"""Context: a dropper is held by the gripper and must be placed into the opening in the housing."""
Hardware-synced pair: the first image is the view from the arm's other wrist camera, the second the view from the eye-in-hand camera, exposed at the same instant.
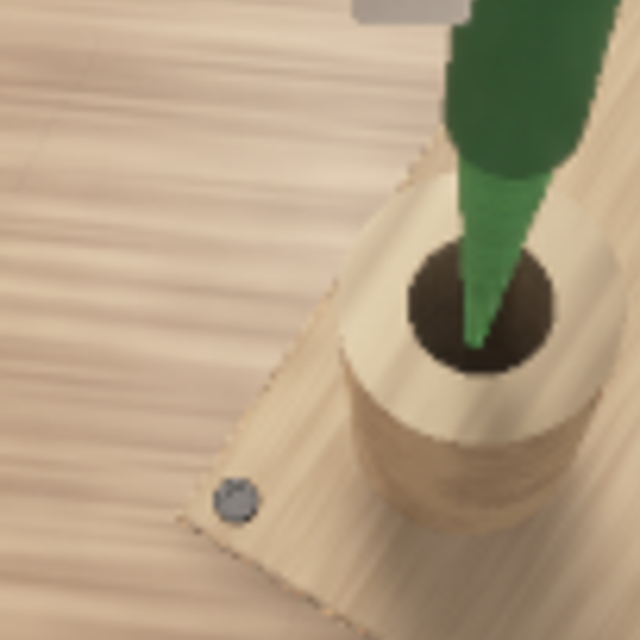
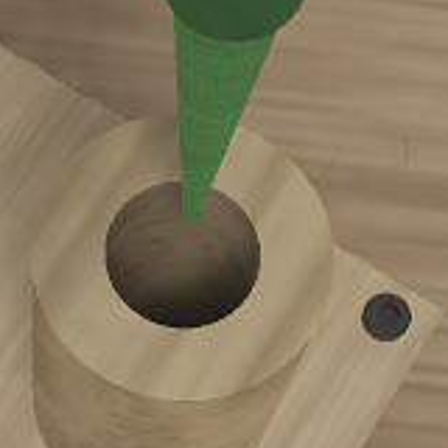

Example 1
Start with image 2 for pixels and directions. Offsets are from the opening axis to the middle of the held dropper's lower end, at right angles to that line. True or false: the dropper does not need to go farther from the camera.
True
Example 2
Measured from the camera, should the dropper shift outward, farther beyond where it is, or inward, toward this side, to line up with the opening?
Inward
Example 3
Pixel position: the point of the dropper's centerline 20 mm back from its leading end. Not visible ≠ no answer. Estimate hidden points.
(206, 128)
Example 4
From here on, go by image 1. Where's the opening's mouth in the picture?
(481, 304)
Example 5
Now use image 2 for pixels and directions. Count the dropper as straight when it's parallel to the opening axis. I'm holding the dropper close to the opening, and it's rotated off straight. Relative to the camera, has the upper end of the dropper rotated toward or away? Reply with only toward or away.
toward
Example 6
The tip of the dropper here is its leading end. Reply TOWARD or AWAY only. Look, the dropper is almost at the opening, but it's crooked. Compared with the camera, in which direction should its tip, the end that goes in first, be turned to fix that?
TOWARD
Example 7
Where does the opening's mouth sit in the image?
(182, 254)
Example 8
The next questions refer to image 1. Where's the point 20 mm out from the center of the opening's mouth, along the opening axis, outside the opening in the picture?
(491, 231)
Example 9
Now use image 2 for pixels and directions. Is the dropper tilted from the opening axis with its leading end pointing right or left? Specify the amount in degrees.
0.8 degrees right
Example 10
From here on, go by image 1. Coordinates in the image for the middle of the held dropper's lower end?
(474, 339)
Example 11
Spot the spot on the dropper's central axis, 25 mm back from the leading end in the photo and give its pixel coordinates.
(492, 238)
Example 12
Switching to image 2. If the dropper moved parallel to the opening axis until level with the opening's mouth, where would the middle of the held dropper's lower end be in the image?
(190, 215)
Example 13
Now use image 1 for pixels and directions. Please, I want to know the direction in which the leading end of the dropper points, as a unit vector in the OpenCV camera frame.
[0.00, 0.23, 0.97]
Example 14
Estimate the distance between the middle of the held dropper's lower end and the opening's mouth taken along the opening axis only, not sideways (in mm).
1.1
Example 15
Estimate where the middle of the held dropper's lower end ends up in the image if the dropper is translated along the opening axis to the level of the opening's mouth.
(473, 342)
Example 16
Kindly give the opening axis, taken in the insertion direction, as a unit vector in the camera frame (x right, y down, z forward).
[0.02, 0.19, 0.98]
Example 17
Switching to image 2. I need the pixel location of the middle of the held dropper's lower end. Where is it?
(191, 210)
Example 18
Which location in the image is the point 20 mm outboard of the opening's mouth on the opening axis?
(201, 169)
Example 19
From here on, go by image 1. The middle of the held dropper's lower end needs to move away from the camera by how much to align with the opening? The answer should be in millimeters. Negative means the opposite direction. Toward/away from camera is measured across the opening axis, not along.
3.9
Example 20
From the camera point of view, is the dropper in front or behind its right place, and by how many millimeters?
In front, 3.9 mm
